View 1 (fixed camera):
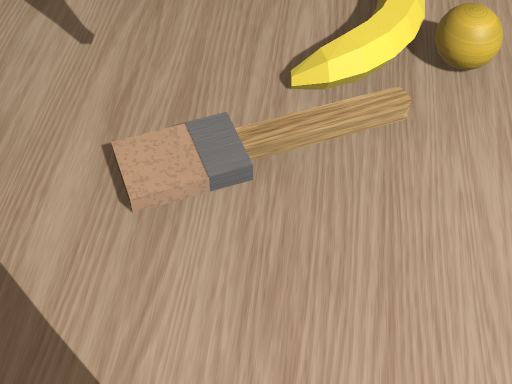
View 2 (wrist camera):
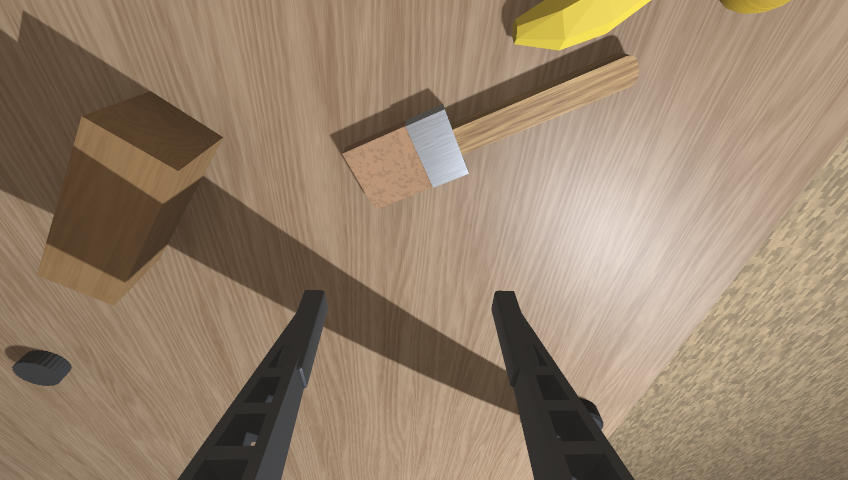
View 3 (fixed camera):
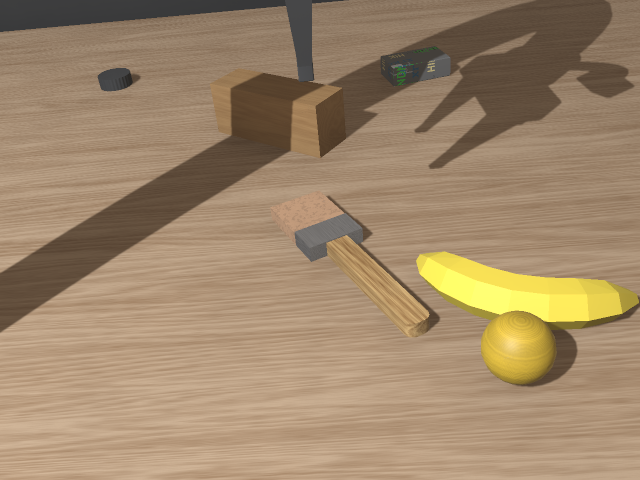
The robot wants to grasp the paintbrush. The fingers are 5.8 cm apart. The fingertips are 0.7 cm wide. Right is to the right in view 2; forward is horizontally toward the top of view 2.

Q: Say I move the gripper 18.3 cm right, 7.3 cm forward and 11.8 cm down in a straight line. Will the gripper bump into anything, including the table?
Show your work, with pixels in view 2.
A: Path of the gripper's tip: [410, 300] to [763, 28]
Height above the table: 14.1 cm to 2.4 cm
Nothing is in the way.
Answer: No.
